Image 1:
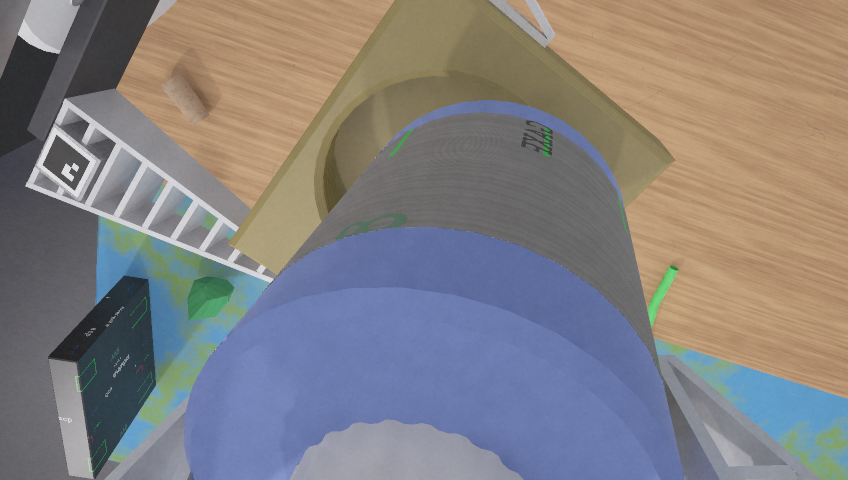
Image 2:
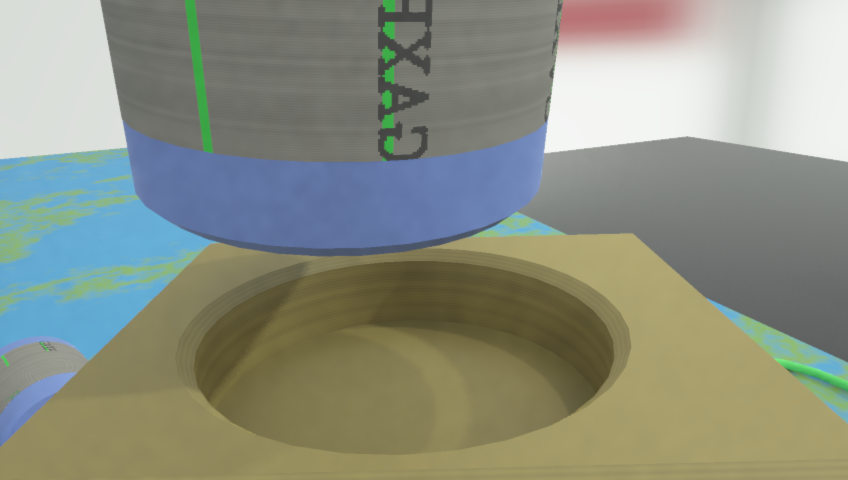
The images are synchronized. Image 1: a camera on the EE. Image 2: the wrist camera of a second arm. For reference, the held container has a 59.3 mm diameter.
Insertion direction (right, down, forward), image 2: [0.02, 0.95, 0.31]
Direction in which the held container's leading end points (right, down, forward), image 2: [-0.03, 0.90, 0.43]
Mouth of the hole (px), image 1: (437, 195)
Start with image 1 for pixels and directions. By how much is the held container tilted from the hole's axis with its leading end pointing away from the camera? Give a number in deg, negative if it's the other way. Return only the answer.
2
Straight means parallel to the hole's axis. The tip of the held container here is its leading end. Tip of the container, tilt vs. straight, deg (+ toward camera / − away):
-2°
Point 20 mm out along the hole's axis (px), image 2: (400, 187)
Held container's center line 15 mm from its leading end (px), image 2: (343, 76)
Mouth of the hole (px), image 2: (405, 317)
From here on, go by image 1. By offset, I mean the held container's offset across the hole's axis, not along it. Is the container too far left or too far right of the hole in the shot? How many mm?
Right, 12 mm
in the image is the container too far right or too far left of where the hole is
too far right
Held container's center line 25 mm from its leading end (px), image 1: (474, 282)
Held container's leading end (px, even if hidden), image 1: (488, 227)
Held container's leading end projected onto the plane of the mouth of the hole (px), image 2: (352, 295)
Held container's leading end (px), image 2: (345, 175)
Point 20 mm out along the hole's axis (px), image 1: (433, 232)
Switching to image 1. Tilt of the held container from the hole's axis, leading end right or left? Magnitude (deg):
8° right
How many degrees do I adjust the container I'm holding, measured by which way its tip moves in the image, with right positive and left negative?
-8°
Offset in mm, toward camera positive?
2 mm
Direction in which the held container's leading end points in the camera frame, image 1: [0.20, -0.44, 0.88]
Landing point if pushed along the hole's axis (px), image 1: (486, 191)
